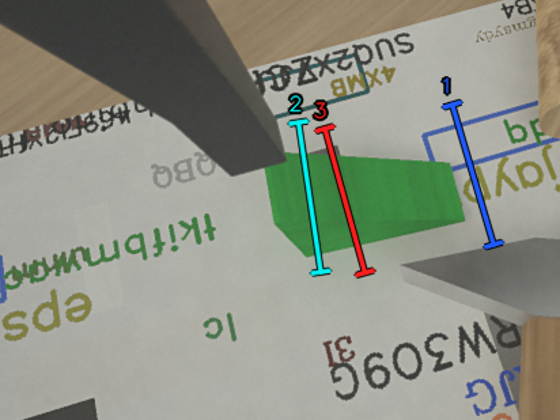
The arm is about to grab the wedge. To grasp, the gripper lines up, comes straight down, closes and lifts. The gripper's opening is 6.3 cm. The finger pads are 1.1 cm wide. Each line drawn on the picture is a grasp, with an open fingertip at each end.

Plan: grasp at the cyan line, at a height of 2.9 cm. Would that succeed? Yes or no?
Yes
